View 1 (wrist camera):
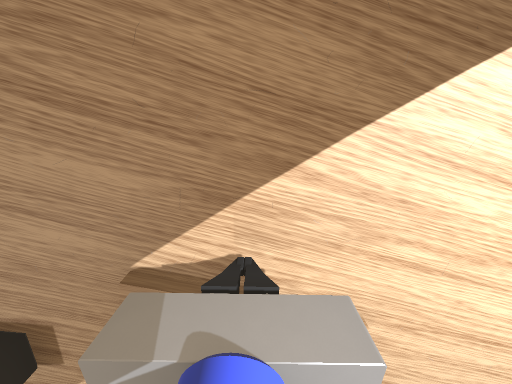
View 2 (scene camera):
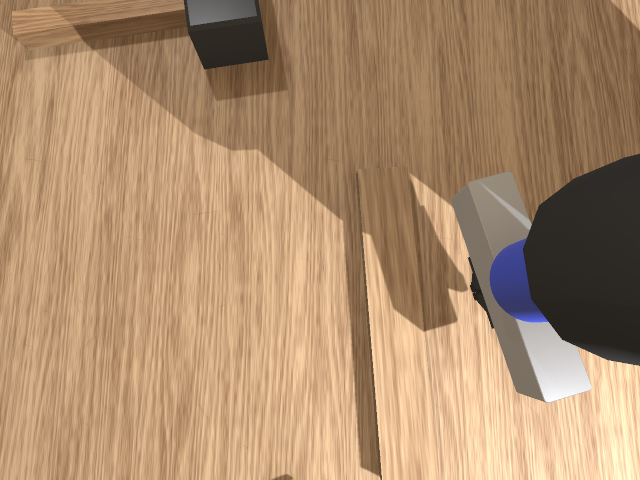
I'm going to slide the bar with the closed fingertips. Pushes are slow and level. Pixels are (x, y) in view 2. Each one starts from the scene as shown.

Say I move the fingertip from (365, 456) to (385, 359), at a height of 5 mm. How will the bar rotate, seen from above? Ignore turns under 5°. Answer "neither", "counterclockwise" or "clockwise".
counterclockwise

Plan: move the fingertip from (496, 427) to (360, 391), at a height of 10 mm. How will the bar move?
It slides, and turns clockwise by about 25° (seen from above).

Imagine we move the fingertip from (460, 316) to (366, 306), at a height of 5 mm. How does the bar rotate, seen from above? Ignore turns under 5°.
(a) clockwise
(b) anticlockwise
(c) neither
b

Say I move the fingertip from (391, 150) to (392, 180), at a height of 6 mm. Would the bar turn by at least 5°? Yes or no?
No
